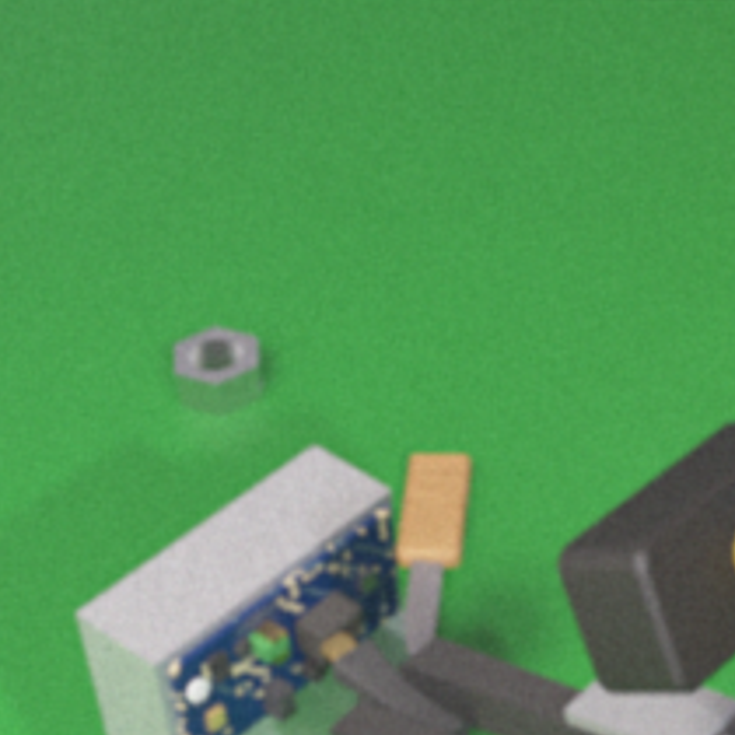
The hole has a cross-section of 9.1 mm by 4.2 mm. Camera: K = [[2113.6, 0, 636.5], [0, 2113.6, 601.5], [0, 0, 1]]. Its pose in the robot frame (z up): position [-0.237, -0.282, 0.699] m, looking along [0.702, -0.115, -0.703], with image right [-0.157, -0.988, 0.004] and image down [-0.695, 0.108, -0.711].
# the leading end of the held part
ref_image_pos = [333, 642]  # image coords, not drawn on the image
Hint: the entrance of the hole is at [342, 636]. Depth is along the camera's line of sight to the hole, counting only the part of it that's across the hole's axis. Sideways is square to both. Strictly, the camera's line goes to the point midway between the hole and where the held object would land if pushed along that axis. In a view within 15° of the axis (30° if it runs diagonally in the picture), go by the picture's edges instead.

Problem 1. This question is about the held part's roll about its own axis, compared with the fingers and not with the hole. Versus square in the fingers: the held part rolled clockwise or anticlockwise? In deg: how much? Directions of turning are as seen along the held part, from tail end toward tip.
Hard to tell from this view: somewhere between 37 degrees clockwise and 9 degrees anticlockwise. I'd look again from closer, or from another side.
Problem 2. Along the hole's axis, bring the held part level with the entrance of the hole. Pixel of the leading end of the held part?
[331, 640]
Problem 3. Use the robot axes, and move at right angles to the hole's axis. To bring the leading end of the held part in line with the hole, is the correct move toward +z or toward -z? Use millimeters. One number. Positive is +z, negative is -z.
-1.6
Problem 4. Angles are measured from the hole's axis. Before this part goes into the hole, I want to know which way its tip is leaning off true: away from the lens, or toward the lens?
Away from the lens
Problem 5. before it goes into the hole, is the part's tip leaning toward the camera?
no
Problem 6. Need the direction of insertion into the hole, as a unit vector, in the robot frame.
[0.74, 0.67, 0.00]
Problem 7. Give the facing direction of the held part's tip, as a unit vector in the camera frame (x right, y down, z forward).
[-0.68, -0.53, 0.51]
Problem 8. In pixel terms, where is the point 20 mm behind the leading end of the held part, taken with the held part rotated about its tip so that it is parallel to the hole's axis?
[386, 676]
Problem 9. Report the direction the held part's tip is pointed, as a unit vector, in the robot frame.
[0.83, 0.55, 0.01]
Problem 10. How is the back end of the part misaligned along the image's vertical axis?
Tilted down
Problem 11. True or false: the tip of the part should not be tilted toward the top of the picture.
True
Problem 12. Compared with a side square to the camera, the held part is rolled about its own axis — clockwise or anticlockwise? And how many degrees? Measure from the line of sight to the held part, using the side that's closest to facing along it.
Hard to tell from this view: somewhere between 33 degrees clockwise and 13 degrees anticlockwise. I'd look again from closer, or from another side.
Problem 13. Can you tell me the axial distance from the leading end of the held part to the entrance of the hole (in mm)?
0.8
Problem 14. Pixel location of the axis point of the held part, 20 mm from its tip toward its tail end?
[378, 682]
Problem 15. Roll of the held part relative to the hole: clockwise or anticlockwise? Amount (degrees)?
Unclear from this view: probably between 32 degrees clockwise and 14 degrees anticlockwise. A closer look or another angle would help.
